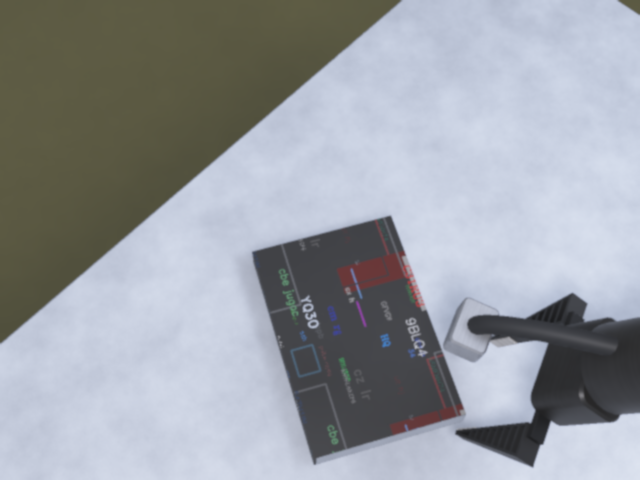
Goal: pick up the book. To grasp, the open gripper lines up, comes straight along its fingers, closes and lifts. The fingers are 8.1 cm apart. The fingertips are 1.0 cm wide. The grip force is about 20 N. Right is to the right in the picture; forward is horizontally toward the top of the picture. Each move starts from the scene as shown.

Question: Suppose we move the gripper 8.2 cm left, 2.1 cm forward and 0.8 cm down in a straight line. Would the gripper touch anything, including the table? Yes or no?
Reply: No

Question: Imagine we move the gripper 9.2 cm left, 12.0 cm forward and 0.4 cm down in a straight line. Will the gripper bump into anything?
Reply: No

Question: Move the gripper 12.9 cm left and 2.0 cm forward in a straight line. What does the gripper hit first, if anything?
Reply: Nothing
